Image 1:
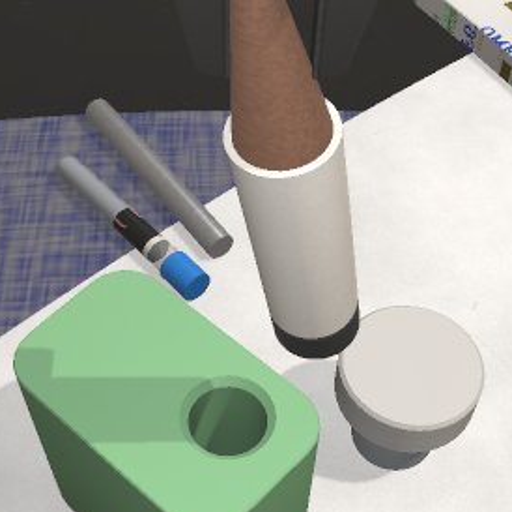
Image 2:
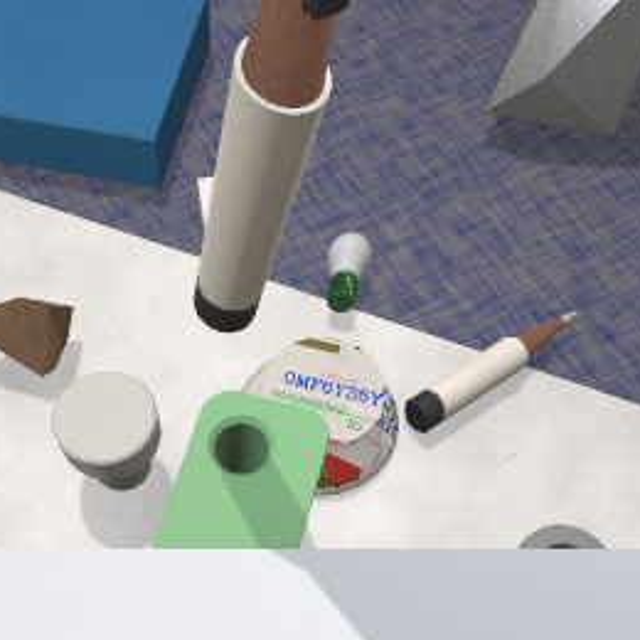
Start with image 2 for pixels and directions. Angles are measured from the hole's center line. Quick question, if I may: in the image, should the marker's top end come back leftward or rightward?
It should come back 11° leftward.
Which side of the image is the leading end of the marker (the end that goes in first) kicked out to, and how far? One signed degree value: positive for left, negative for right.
11°
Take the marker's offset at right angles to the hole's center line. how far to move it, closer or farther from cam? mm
closer, 16 mm
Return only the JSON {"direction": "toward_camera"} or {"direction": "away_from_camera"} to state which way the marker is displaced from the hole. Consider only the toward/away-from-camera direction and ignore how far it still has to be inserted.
{"direction": "away_from_camera"}
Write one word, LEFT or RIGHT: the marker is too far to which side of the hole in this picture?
LEFT
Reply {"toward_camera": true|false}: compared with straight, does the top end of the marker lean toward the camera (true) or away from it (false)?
{"toward_camera": true}
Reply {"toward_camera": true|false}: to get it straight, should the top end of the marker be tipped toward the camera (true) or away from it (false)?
{"toward_camera": false}
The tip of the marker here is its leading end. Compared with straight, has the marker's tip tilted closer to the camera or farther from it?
Farther from the camera.
